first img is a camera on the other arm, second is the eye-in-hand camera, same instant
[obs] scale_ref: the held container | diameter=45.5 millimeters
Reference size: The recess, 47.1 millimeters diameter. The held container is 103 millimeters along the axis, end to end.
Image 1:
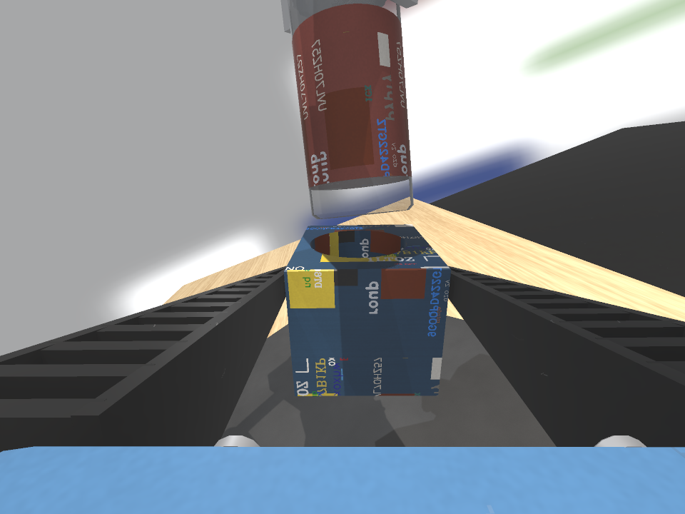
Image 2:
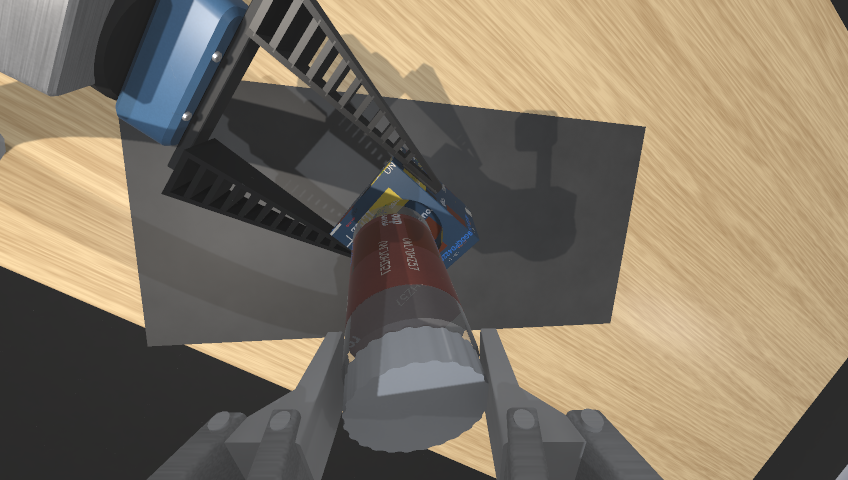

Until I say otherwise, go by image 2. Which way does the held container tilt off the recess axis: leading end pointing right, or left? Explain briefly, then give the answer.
Leading end at (392, 239)
50 mm back along its center line: (401, 294)
If it were straight, that would be at (377, 289)
The difference has a component of 23.6 px right
At about 2.29 px/mm, that's 23.6 / 2.29 = 10.3 mm
Its rear end leans asin(10.3 / 50) = 12° that way, so its leading end points left
Answer: Left
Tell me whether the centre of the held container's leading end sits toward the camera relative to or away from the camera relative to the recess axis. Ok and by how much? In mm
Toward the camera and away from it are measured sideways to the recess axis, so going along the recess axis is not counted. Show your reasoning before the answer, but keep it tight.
Image 2: leading end at (392, 239), recess at (406, 234)
Image 1: leading end at (362, 214), recess at (358, 242)
Let g be the gap along the axis, d the offset away from image 2's camera, and s the offset to the right in image 2
s ≈ -7.5 mm
In image 2 it looks 4.4 mm out along the axis: 0.43 g + 0.9 d + 0.04 s = 4.4
In image 1 it looks 12.4 mm out along the axis: 0.96 g + 0.14 d + 0.24 s = 12.4
Solving: g = 15.1 mm, d = -2.0 mm
Answer: Toward, 2.0 mm
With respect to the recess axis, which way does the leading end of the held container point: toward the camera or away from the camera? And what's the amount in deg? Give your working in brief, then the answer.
Leading end at (392, 239)
50 mm back along its center line: (401, 294)
If it were straight, that would be at (377, 289)
The difference has a component of 1.2 px away from the camera
At about 1.87 px/mm, that's 1.2 / 1.87 = 0.6 mm
Its rear end leans asin(0.6 / 50) = 1° that way, so its leading end points toward the camera
Answer: Toward, 1°
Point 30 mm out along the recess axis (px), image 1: (357, 179)
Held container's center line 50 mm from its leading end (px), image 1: (351, 97)
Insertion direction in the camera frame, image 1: [0.02, 0.94, 0.33]
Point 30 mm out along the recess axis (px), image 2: (401, 257)
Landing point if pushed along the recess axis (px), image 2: (395, 229)
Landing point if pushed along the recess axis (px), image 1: (362, 246)
